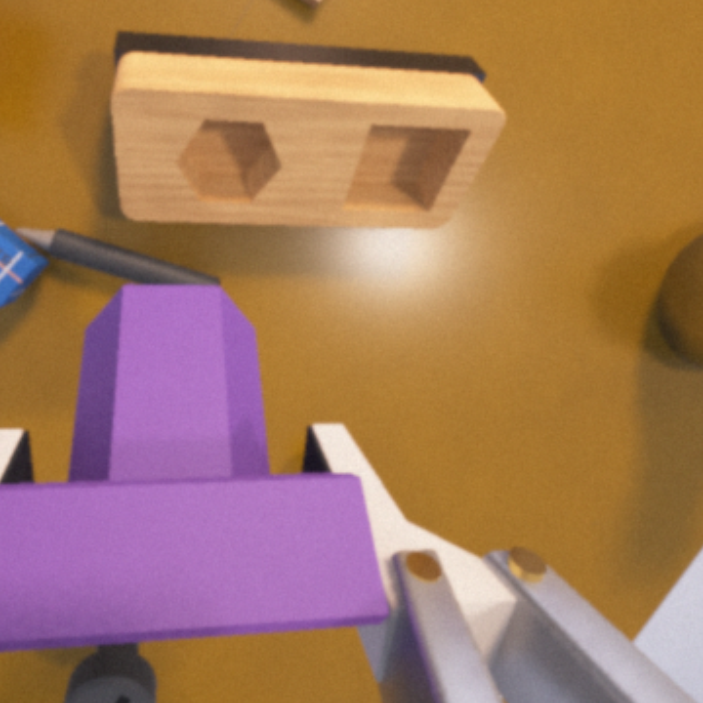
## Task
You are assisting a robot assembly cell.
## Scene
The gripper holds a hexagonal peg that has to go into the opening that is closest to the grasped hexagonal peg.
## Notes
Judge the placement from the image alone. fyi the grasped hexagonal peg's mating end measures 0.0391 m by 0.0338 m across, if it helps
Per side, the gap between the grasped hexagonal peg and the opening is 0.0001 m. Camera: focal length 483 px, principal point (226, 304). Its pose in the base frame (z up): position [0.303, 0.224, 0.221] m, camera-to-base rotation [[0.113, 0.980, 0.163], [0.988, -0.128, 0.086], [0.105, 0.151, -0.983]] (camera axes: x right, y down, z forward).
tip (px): (171, 324)
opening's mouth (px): (229, 164)
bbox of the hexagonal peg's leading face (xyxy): [96, 284, 244, 355]
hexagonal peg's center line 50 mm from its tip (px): (170, 566)
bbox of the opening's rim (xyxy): [178, 119, 280, 202]
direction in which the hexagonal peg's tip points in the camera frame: [-0.06, -0.83, 0.55]
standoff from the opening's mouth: 82.0 mm
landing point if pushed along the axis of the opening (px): (174, 135)

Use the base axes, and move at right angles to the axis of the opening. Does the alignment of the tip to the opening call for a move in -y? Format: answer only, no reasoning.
no

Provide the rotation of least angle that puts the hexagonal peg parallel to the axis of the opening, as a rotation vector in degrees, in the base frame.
[-1, -7, 0]

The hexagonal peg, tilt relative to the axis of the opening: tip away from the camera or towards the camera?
towards

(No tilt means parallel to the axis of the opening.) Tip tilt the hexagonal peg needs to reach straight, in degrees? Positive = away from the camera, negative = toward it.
+7°

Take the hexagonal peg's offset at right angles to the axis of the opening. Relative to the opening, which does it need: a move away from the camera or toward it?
away

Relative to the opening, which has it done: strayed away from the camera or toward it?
toward

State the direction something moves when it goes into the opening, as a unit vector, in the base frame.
[-0.65, 0.09, -0.75]

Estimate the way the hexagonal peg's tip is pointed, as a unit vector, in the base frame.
[-0.73, 0.10, -0.67]
